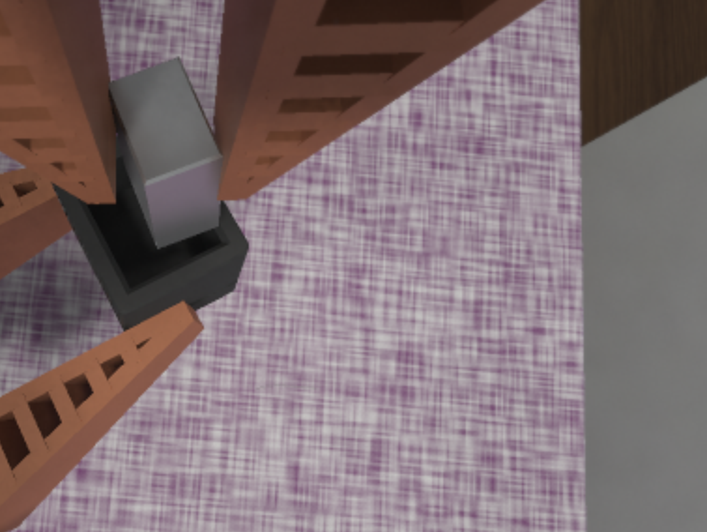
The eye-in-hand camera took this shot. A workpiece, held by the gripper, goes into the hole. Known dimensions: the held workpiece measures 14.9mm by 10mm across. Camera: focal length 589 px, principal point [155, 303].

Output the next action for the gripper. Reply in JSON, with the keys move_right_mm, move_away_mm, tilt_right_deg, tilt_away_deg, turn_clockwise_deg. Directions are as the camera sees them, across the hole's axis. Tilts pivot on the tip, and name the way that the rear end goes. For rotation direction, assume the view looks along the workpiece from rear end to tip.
{"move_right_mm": -4.1, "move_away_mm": -0.4, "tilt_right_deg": 2, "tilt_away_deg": 0, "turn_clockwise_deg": -7}
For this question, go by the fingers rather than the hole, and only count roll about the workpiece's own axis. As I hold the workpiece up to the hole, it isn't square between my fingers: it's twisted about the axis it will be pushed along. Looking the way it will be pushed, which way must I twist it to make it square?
Clockwise
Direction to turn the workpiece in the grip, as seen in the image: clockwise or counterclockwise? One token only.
clockwise
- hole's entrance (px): [146, 207]
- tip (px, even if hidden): [170, 197]
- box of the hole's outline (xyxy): [72, 134, 222, 287]
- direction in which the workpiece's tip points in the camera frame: [0.07, 0.25, 0.96]
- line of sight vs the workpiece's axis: 25°
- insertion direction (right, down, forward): [0.03, 0.25, 0.97]
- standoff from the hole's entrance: 2 mm
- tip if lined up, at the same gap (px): [145, 201]
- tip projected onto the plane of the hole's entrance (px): [171, 203]
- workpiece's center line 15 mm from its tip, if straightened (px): [169, 148]
